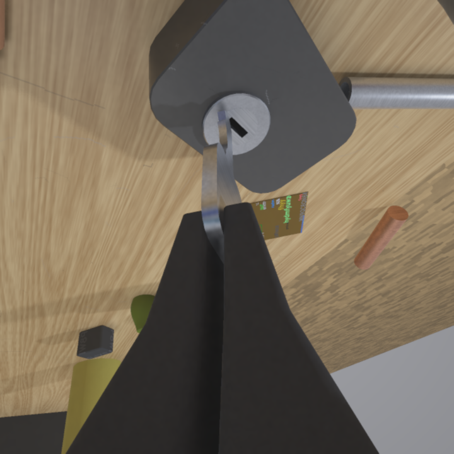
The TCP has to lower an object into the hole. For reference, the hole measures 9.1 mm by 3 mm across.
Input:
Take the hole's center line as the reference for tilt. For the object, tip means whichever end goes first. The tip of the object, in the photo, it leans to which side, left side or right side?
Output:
right

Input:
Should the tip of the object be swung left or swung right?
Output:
It should be swung left.

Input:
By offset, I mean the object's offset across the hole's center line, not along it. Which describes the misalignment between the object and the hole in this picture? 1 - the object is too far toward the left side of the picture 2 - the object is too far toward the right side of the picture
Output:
1

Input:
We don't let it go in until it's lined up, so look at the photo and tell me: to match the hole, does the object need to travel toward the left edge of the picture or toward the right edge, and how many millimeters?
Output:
Toward the right edge, 2.9 mm

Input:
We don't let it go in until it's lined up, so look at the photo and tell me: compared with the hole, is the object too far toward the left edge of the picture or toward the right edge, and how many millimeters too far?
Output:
Toward the left edge, 2.9 mm

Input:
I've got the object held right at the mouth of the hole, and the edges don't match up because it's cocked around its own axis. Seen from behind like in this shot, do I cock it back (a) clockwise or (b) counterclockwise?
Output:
b

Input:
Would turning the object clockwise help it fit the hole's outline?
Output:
No.

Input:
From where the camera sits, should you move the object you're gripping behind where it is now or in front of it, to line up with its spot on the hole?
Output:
Behind

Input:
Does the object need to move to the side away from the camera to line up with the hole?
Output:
Yes
